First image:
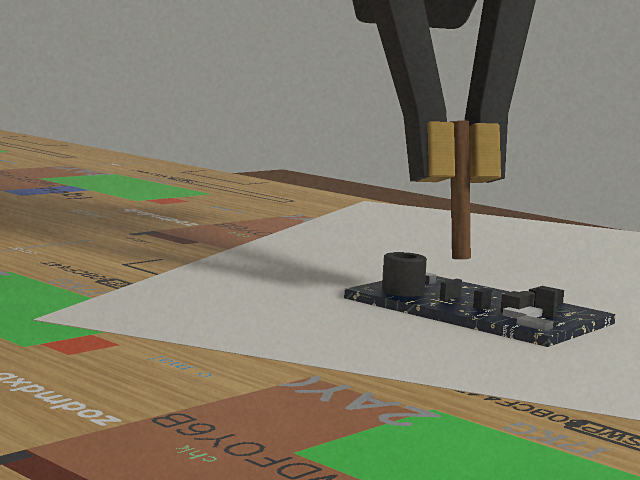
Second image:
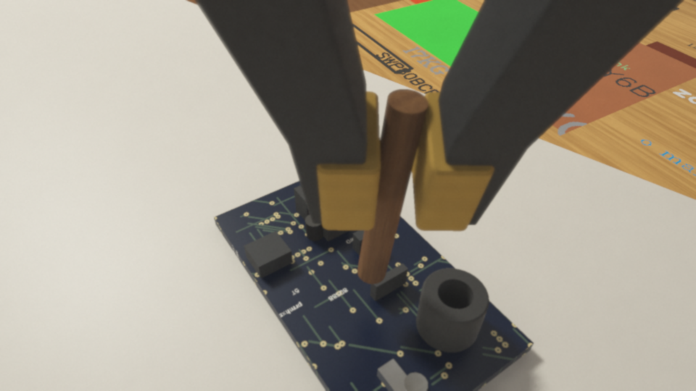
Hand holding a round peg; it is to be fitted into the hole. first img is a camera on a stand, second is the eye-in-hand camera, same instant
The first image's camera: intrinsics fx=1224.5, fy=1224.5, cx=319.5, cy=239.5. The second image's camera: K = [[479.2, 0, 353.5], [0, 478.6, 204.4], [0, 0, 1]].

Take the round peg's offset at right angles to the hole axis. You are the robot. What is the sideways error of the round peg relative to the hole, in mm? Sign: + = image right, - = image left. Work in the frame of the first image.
+19.5 mm
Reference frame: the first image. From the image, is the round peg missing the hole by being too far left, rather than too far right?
No
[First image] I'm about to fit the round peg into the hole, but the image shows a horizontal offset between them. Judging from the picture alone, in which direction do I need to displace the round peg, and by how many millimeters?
Left, 19.5 mm.
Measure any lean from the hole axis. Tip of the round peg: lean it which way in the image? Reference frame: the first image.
Left
